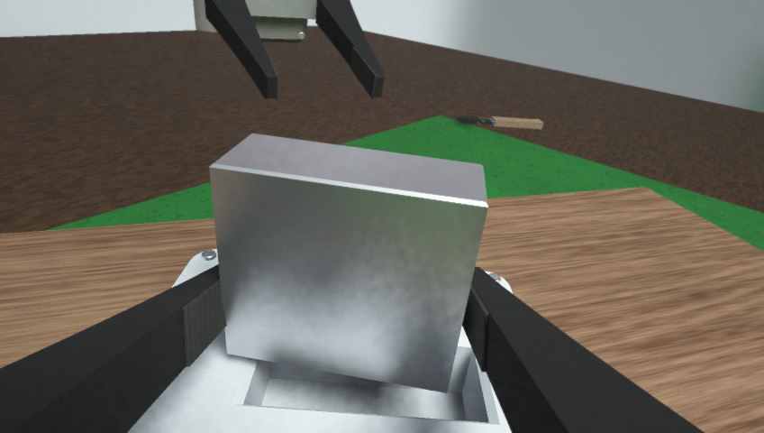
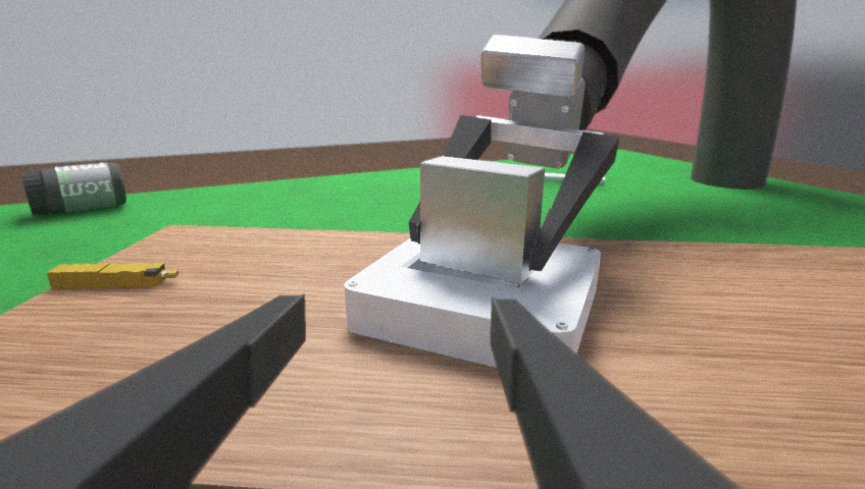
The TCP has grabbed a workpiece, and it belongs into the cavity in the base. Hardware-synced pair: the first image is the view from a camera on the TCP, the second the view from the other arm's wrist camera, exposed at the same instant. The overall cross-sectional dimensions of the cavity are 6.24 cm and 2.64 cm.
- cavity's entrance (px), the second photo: (466, 267)
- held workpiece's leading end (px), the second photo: (477, 266)
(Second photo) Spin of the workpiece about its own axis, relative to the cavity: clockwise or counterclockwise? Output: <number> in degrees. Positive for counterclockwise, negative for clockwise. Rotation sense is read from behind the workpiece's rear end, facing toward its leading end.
-7.4
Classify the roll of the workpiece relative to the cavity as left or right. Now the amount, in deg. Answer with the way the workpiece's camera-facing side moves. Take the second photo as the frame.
7.4 deg left
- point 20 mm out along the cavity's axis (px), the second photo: (467, 232)
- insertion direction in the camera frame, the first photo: [-0.09, 0.88, 0.47]
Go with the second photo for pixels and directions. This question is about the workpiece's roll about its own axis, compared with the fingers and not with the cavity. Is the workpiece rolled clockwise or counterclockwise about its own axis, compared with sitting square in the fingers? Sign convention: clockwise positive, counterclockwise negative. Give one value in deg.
7.5
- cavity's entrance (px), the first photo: (369, 367)
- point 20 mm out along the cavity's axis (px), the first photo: (375, 311)
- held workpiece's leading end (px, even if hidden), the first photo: (343, 344)
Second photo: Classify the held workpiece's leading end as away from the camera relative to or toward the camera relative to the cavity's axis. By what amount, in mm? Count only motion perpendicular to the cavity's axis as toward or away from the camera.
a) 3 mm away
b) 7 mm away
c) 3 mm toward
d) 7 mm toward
d
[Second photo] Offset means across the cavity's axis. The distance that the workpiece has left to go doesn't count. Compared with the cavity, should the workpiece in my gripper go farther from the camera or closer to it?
It should go farther from the camera.
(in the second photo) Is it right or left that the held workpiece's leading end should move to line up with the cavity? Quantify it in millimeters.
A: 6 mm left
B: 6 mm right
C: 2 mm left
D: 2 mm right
A
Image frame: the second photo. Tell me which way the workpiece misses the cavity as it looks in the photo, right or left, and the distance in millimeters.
Right, 6 millimeters
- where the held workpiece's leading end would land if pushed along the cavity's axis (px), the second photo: (477, 272)
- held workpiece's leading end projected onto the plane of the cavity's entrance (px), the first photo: (343, 354)
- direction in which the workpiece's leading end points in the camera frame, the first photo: [-0.09, 0.88, 0.47]
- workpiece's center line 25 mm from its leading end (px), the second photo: (479, 221)
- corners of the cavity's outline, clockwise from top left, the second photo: (404, 266), (424, 251), (527, 267), (515, 285)
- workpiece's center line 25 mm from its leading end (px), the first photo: (348, 271)
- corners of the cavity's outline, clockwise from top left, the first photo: (267, 326), (474, 342), (490, 417), (242, 398)
